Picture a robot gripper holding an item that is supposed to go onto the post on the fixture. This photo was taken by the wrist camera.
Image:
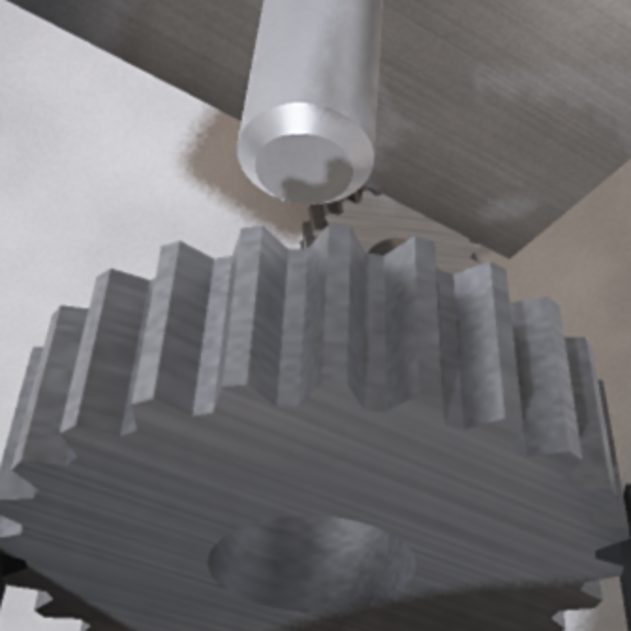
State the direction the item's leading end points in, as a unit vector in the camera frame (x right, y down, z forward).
[-0.01, -0.74, 0.68]

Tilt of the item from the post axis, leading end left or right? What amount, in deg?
left, 2°

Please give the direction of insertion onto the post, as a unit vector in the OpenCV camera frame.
[0.02, -0.74, 0.67]

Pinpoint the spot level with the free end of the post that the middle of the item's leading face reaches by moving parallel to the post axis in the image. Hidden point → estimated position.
(342, 150)

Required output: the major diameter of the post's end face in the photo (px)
98 px

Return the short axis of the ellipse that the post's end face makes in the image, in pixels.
70 px

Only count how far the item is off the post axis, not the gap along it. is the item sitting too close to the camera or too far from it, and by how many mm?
too close to the camera, 3.2 mm

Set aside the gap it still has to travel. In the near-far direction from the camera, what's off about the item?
It's too near the camera.

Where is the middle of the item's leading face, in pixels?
(318, 421)

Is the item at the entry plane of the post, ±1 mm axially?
no

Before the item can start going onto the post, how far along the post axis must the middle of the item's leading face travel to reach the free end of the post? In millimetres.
31.2 mm

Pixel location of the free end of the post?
(304, 169)

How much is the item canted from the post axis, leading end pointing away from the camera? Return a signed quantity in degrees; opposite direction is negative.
1
